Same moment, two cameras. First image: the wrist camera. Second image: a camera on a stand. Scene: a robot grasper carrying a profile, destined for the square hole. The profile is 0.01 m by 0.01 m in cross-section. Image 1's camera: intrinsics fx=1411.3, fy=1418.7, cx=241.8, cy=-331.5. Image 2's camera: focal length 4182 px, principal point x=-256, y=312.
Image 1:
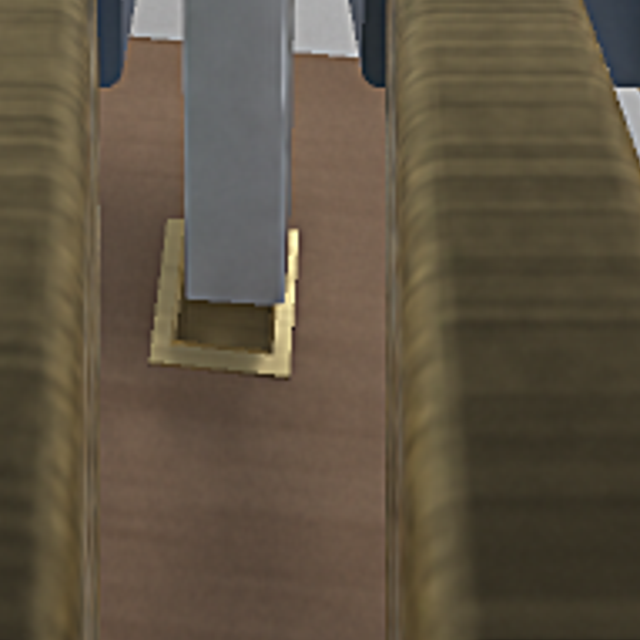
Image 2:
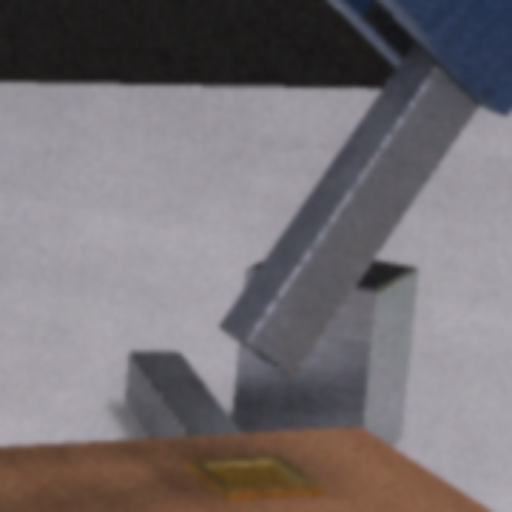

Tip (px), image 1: x=238, y=267
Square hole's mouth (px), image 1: x=226, y=294
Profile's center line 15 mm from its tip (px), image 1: x=239, y=139
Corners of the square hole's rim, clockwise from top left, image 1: x=186, y=242, x=275, y=251, x=267, y=348, x=175, y=338
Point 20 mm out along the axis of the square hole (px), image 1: x=225, y=239
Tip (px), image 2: x=255, y=351
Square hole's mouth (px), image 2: x=254, y=473
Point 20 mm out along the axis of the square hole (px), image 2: x=266, y=343
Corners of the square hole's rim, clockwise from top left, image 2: x=207, y=464, x=270, y=460, x=301, y=481, x=237, y=485
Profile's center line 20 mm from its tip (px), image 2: x=333, y=239
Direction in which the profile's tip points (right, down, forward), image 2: [-0.57, 0.82, -0.02]
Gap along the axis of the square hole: 19.3 mm
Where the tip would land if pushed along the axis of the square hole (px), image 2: x=244, y=477
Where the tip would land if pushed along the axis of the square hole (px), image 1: x=237, y=318
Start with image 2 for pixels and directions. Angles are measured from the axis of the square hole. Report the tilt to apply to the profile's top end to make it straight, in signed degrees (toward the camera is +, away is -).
+21°
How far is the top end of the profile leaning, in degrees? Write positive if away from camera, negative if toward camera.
+21°
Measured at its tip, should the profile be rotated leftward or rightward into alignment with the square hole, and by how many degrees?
Rightward, 29°
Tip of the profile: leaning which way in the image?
Left
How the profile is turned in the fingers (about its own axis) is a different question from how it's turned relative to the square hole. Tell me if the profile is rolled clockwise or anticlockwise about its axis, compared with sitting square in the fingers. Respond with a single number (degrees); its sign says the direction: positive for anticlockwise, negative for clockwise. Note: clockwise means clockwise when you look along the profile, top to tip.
-5
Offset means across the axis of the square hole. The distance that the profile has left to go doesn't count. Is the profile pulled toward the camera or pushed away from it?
pulled
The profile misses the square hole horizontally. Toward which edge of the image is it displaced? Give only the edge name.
left
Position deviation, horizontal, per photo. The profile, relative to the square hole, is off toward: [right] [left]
Left
